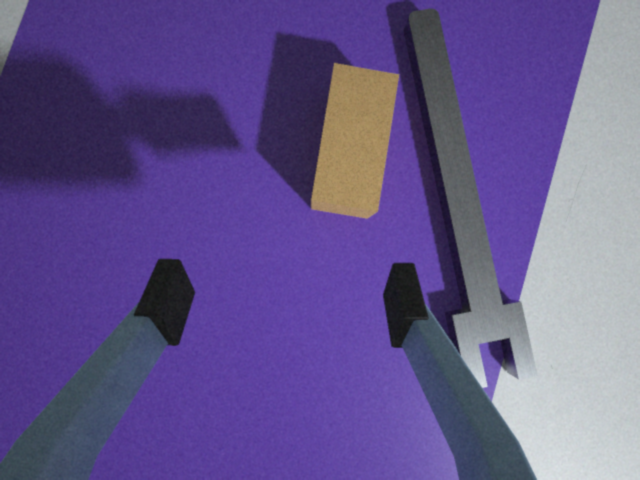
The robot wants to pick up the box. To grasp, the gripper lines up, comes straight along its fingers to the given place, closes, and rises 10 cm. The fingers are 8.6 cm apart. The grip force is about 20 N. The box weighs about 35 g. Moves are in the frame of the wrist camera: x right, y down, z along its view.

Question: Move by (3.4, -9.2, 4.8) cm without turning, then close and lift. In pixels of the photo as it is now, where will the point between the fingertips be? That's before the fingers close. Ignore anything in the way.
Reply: (354, 111)

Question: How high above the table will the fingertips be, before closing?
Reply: 5.0 cm

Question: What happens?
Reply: The fingers miss it, and close on air.

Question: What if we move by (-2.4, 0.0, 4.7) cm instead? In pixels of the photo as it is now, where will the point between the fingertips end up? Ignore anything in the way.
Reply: (256, 268)

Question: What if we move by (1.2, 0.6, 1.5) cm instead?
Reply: (316, 287)

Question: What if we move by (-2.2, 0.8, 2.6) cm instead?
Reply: (250, 287)

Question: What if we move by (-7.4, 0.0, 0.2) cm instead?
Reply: (121, 277)

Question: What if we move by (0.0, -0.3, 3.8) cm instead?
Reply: (295, 263)

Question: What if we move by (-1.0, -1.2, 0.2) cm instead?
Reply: (267, 250)

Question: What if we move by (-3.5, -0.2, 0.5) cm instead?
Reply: (213, 271)

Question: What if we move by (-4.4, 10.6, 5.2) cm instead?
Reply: (224, 445)
